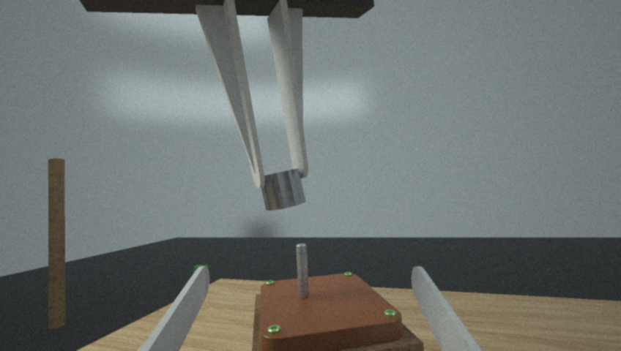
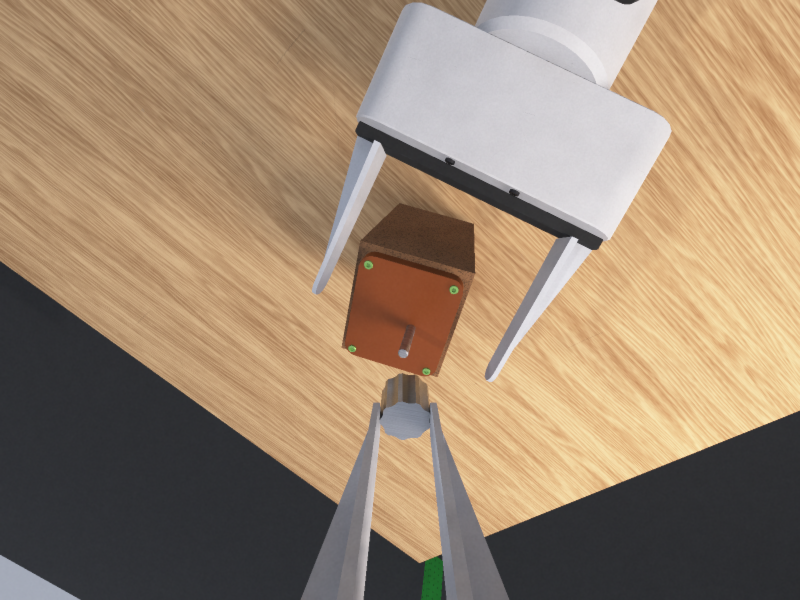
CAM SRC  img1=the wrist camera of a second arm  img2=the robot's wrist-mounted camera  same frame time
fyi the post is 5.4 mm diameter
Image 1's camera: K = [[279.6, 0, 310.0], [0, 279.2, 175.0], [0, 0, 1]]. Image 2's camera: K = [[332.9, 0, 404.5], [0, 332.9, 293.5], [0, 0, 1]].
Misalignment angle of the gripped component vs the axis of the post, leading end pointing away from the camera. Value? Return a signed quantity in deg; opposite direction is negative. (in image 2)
3
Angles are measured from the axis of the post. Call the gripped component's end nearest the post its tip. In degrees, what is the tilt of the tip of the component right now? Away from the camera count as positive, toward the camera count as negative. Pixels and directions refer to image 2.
+3°
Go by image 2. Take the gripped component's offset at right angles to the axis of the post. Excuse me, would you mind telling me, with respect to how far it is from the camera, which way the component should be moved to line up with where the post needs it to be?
Nearer the camera
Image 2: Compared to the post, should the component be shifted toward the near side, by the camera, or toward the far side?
Toward the near side, 4.8 mm.
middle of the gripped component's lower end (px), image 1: [286, 205]
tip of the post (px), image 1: [301, 244]
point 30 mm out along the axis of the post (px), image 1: [298, 186]
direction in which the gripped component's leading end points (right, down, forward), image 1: [0.22, 0.98, 0.02]
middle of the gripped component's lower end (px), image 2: [405, 391]
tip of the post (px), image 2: [402, 354]
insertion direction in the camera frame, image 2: [0.18, -0.43, 0.89]
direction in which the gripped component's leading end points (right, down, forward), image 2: [0.00, -0.43, 0.90]
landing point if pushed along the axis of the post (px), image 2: [412, 364]
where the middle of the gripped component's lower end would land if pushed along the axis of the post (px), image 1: [288, 243]
